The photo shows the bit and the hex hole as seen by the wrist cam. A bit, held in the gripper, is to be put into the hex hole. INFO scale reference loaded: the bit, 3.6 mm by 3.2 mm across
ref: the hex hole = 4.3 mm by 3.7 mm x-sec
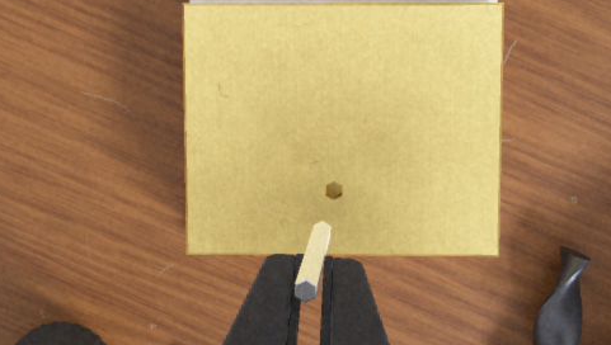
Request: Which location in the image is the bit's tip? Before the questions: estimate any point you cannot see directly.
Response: (322, 229)
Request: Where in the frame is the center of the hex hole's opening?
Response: (333, 190)
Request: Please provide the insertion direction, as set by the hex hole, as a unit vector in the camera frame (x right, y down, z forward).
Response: [0.02, -0.10, 0.99]
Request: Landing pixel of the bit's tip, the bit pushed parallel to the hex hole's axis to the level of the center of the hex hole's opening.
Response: (326, 200)
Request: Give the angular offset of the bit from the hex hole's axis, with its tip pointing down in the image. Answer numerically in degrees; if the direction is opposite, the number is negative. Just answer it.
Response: 0
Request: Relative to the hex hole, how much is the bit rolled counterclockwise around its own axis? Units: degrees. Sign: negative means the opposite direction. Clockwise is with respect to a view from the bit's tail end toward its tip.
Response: -4
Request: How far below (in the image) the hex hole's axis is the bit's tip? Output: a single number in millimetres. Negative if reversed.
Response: 2
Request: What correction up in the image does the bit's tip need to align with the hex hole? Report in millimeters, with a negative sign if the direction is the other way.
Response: 2
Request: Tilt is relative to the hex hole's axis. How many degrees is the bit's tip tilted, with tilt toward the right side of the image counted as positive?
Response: 2°
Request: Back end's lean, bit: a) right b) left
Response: b
